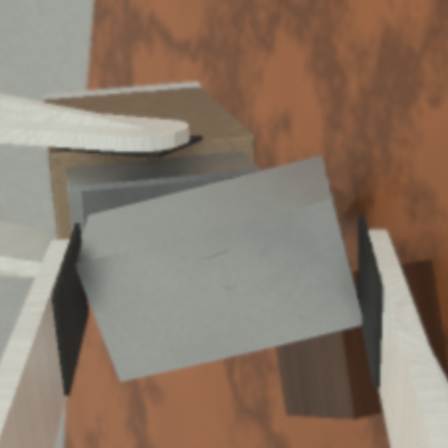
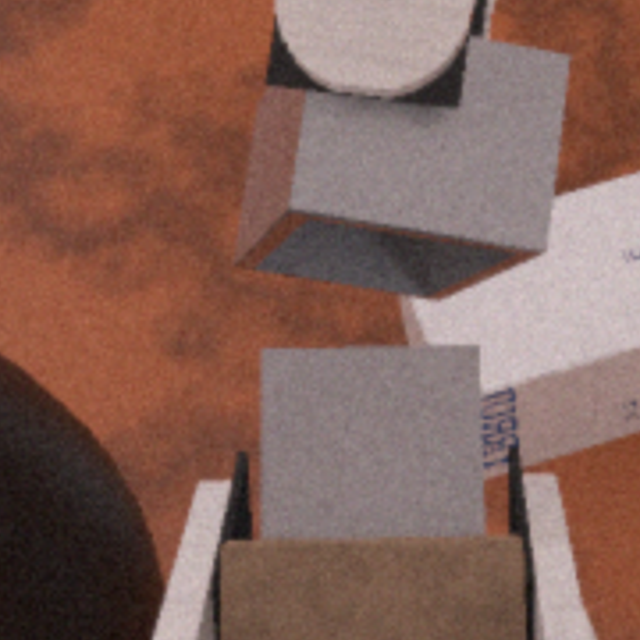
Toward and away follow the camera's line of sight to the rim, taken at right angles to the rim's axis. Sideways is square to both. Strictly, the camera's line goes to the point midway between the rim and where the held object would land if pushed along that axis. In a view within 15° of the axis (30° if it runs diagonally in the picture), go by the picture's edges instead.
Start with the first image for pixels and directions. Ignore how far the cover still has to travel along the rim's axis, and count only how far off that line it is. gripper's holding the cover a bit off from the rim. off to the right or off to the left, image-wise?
to the right

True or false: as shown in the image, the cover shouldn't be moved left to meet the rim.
False

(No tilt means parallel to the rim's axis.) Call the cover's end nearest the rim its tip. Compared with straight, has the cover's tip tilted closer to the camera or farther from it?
Closer to the camera.

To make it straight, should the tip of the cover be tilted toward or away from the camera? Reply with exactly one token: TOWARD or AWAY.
AWAY

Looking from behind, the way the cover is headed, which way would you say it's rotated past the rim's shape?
Counterclockwise.

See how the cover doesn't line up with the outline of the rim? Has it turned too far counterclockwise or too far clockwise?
counterclockwise

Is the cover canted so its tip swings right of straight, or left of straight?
Right

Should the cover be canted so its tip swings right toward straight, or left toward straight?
Left

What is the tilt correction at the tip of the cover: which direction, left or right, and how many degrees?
Left, 14°

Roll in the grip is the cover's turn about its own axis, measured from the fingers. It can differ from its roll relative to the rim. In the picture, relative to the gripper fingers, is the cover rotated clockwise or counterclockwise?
It's rotated counterclockwise.

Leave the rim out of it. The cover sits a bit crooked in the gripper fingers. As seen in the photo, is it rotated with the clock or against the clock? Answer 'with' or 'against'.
against
